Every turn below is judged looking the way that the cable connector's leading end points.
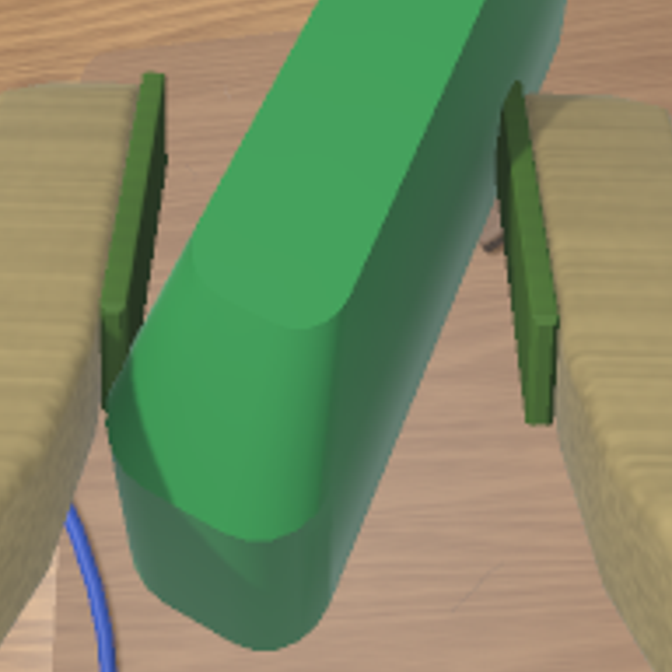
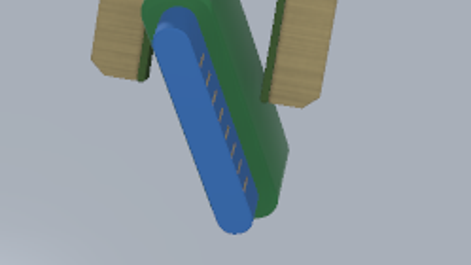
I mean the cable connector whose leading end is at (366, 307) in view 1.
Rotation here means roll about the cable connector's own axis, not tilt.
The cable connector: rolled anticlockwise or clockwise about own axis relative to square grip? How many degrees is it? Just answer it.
clockwise, 24 degrees
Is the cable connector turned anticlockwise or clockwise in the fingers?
clockwise
